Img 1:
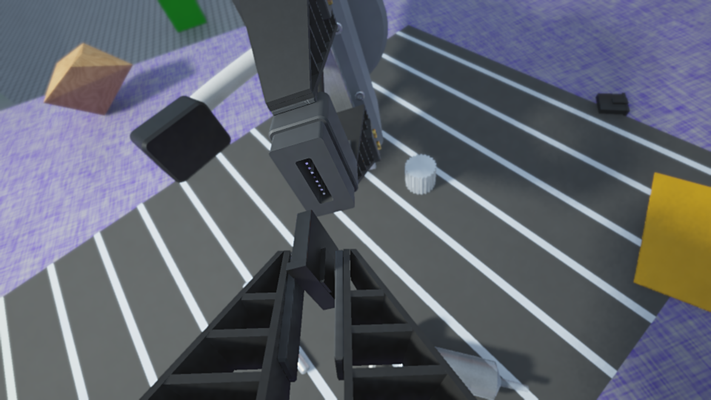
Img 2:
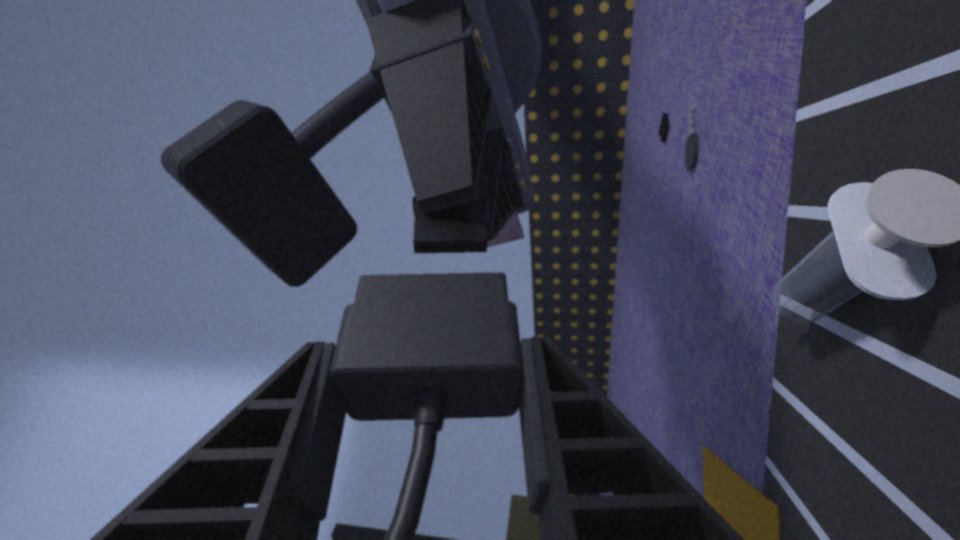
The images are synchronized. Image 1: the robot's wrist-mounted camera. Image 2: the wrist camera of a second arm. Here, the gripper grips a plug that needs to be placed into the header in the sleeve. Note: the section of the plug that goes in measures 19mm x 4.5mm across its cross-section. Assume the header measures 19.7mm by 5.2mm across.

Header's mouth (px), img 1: (315,182)
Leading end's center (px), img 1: (319,232)
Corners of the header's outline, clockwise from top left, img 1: (294,162), (310,157), (334,200), (319,204)
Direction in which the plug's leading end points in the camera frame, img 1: [-0.03, -0.69, 0.72]
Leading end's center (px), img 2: (450,247)
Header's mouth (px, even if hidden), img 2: (435,299)
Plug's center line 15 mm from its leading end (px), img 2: (449,211)
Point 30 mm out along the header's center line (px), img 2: (440,215)
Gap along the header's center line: 17.9 mm
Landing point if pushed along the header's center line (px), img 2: (449,301)
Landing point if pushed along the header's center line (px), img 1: (321,188)
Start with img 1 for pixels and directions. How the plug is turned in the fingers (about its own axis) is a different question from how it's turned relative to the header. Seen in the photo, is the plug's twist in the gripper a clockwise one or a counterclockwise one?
It's a counterclockwise twist.
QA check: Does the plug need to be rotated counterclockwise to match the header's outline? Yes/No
No
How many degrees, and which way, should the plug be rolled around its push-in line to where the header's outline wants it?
2° clockwise.
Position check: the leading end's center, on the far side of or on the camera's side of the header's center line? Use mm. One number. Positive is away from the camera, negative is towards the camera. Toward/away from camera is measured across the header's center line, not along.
2.4
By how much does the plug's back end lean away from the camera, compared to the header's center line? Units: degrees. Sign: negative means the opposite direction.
-2
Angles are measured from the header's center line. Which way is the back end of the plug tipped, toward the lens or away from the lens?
Toward the lens
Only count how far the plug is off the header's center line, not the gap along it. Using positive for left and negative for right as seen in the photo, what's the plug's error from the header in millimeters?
-2.1 mm
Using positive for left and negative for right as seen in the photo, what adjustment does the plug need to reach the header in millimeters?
+2.1 mm
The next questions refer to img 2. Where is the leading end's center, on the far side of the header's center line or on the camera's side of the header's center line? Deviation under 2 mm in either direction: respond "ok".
ok
